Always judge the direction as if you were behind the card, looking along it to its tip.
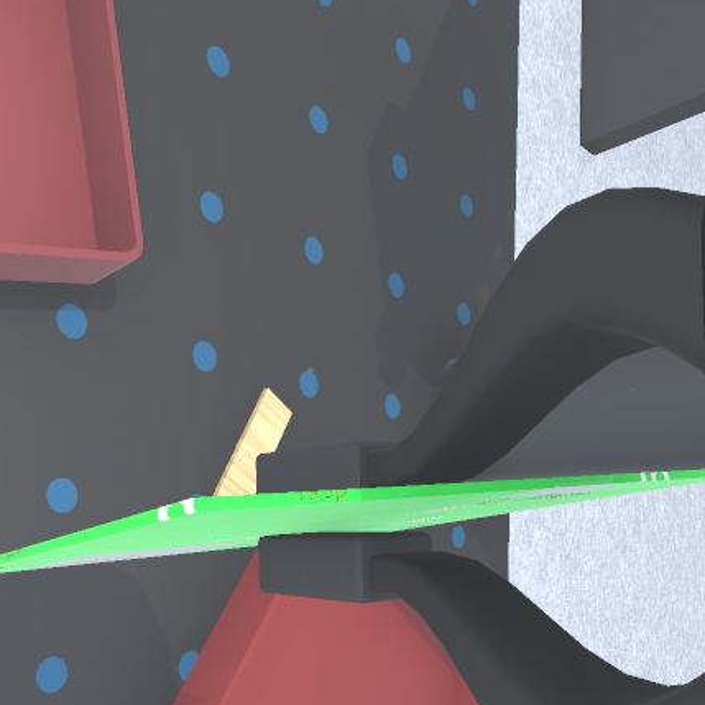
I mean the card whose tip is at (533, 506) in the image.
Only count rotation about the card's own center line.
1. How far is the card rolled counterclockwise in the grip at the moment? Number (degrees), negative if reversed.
8
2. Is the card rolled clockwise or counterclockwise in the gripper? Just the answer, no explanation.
Counterclockwise
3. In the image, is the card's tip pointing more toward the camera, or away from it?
Away
